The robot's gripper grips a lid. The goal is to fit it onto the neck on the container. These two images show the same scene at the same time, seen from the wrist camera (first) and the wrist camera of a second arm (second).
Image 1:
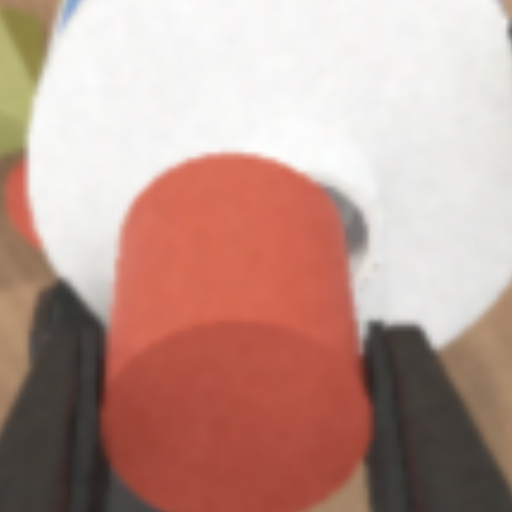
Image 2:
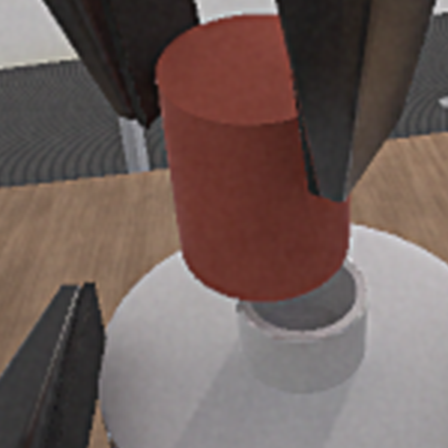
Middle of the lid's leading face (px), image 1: [231, 249]
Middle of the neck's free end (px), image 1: [298, 242]
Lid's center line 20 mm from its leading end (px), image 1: [234, 354]
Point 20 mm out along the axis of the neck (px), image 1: [309, 338]
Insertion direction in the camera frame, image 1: [-0.04, -0.35, 0.94]
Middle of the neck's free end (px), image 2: [302, 290]
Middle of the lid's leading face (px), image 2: [265, 239]
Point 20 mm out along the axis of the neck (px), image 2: [301, 188]
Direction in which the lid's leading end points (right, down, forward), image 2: [0.02, 0.83, 0.56]
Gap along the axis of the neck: 0.48 cm
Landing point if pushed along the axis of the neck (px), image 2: [266, 262]
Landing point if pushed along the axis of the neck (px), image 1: [231, 228]
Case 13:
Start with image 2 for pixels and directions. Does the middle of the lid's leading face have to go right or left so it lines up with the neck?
Right
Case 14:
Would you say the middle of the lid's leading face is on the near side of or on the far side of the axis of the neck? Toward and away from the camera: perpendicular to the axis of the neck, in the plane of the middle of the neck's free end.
Far side
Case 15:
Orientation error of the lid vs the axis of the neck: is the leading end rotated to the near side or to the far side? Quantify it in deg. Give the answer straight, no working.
1° to the far side
